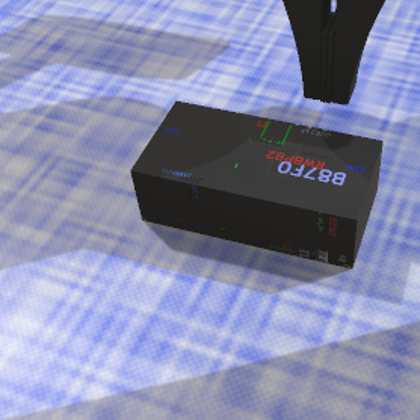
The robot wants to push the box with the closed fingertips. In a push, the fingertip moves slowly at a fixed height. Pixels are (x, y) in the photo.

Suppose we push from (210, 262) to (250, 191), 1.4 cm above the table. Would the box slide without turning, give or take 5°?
Yes.
